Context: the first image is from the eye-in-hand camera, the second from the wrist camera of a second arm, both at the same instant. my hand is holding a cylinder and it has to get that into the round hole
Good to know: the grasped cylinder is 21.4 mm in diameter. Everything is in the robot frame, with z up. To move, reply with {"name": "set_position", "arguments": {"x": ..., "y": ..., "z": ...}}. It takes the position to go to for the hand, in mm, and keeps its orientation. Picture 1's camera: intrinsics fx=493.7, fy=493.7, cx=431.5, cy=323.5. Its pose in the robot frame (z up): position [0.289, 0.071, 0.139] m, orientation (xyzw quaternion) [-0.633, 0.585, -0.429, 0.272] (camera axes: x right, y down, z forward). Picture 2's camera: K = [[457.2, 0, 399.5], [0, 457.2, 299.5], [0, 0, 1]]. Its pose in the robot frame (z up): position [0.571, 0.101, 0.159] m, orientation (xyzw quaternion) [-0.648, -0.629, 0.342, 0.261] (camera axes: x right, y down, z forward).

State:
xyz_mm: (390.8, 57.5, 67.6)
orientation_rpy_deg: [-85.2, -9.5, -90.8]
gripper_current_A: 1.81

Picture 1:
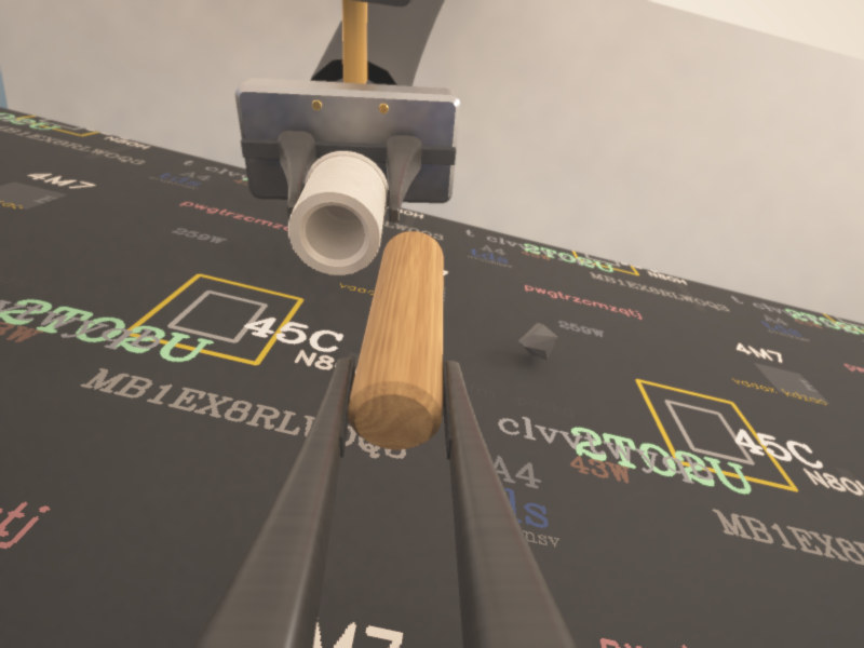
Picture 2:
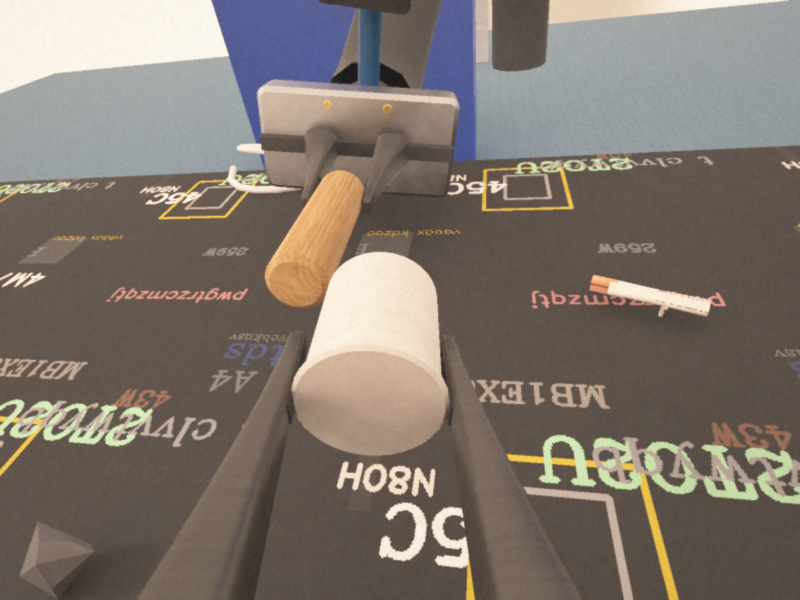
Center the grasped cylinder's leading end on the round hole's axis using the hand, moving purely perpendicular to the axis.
{"name": "set_position", "arguments": {"x": 391.0, "y": 86.5, "z": 65.4}}
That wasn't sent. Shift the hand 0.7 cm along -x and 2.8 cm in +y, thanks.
{"name": "set_position", "arguments": {"x": 383.8, "y": 85.5, "z": 67.6}}
